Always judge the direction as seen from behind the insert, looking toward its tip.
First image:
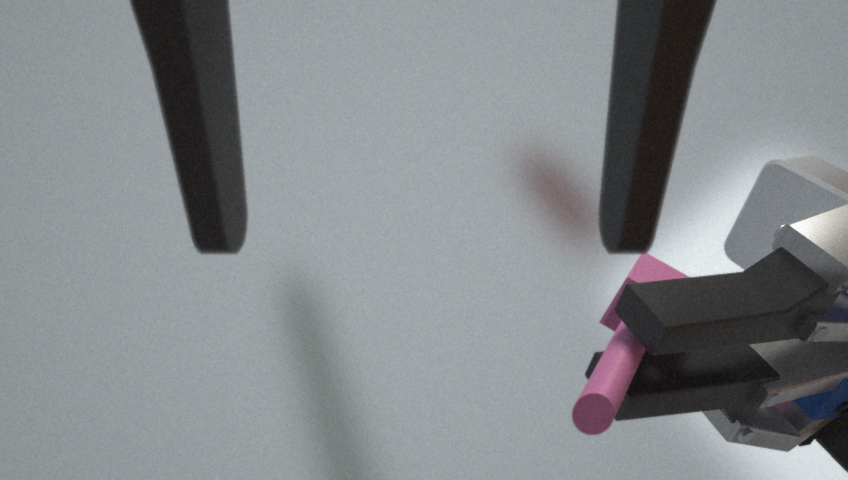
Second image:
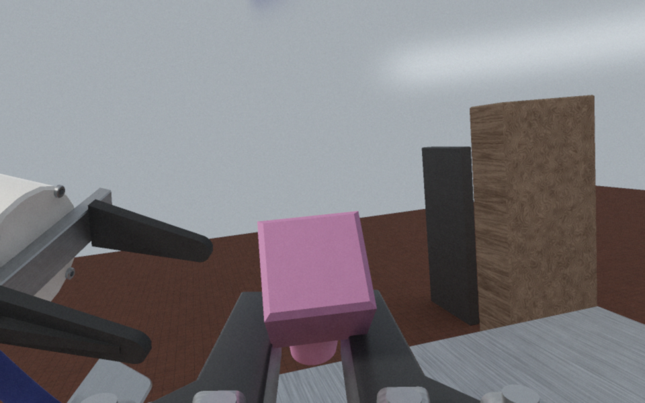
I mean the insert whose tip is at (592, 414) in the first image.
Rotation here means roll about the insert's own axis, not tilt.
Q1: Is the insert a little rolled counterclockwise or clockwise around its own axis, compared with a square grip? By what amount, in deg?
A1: counterclockwise, 6 degrees
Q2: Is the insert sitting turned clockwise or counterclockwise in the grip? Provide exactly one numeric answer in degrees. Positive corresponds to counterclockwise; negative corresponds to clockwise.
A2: 6
